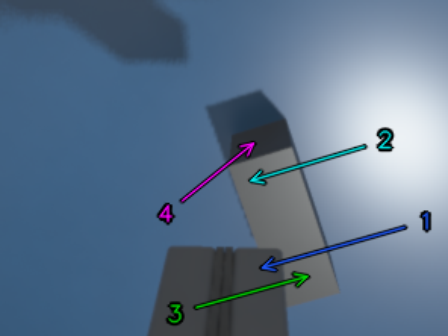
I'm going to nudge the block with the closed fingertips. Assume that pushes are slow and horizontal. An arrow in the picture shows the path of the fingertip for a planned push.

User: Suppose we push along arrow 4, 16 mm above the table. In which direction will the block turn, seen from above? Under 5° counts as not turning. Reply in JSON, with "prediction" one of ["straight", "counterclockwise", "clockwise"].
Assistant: {"prediction": "clockwise"}

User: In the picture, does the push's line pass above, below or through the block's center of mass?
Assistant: Above it

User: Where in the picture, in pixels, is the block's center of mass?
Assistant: [283, 209]

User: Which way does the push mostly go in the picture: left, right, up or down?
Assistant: right

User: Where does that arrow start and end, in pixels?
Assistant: From [182, 200] to [253, 143]
